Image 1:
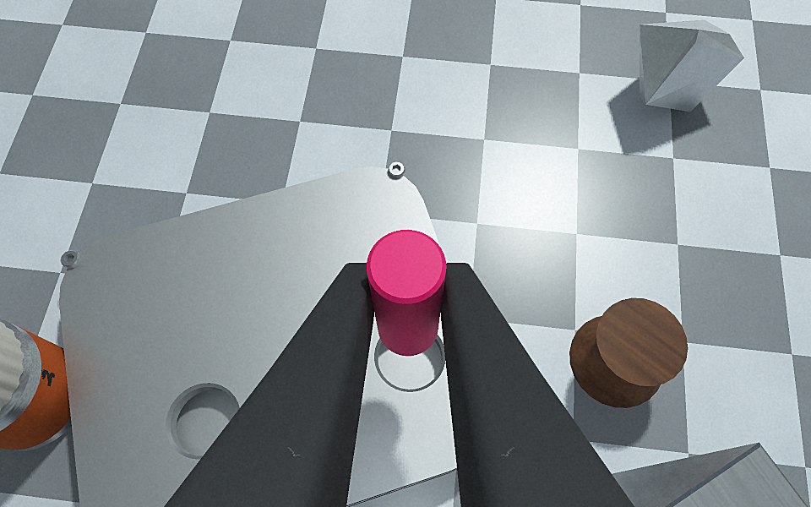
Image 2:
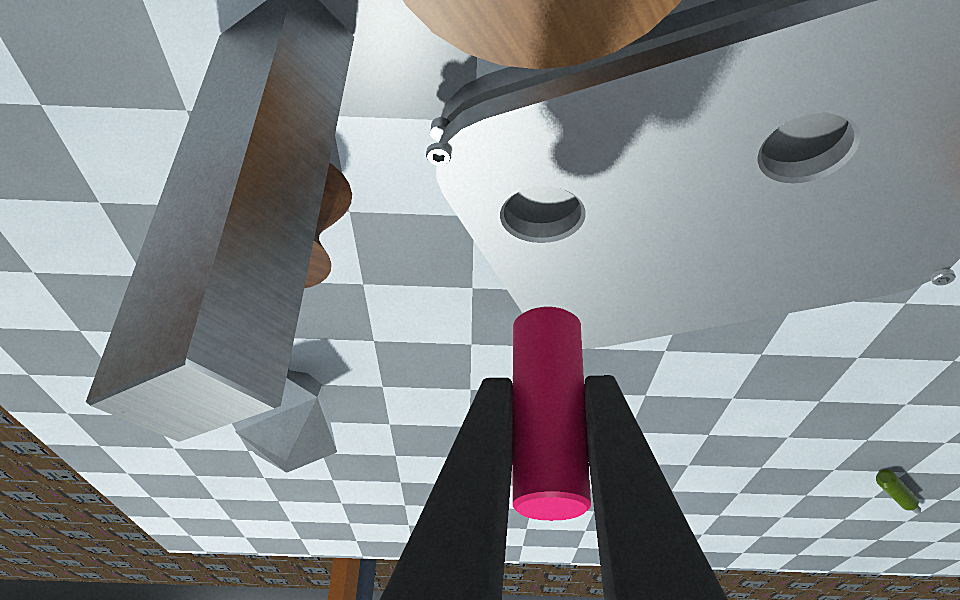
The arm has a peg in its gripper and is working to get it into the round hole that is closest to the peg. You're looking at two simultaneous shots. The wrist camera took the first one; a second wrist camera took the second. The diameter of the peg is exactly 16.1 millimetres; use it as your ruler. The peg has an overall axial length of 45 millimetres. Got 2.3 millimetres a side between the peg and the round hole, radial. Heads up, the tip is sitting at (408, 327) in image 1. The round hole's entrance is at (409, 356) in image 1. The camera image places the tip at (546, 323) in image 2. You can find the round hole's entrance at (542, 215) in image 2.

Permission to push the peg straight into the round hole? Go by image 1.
Yes. It's lined up and straight, so slide it straight in.
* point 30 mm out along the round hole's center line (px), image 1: (409, 329)
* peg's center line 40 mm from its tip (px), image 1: (406, 273)
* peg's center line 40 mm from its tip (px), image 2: (551, 485)
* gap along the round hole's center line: 34 mm
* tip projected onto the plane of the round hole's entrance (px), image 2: (543, 215)
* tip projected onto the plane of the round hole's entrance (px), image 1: (408, 357)

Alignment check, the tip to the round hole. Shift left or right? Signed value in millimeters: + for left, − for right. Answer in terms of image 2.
0
